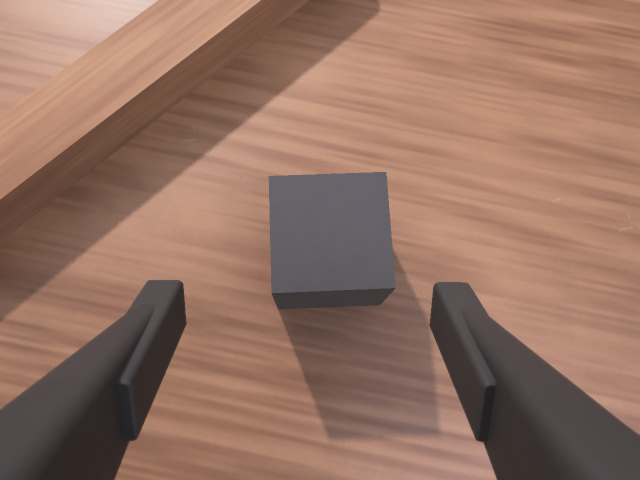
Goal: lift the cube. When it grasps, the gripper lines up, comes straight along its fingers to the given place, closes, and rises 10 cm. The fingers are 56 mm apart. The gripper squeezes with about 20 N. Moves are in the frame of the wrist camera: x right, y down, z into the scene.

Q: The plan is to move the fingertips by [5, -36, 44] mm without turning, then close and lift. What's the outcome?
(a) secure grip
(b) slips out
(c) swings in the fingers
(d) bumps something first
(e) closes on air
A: a

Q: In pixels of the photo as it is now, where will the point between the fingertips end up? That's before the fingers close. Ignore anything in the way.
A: [327, 170]

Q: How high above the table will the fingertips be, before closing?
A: 37 mm

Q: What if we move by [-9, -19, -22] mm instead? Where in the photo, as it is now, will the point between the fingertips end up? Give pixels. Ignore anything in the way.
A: [259, 218]
